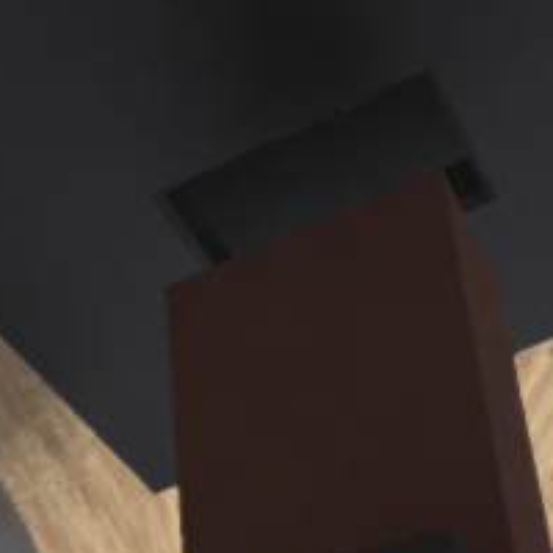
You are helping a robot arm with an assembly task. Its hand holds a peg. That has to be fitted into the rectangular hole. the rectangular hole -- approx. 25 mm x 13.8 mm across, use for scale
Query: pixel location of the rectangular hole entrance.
(326, 198)

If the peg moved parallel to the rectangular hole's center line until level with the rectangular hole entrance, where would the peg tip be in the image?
(320, 188)

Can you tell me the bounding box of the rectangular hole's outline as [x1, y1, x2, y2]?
[162, 77, 486, 302]

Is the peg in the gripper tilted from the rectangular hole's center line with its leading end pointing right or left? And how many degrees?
0°

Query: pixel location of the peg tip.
(332, 274)

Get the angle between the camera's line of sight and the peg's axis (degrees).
44°

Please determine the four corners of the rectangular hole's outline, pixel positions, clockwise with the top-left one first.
(162, 199), (428, 77), (486, 196), (238, 302)

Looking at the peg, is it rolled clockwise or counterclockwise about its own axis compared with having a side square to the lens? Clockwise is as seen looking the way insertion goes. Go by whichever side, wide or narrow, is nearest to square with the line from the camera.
Counterclockwise

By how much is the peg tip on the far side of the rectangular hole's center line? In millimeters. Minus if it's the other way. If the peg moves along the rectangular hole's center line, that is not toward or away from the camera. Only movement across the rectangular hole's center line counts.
-1.2
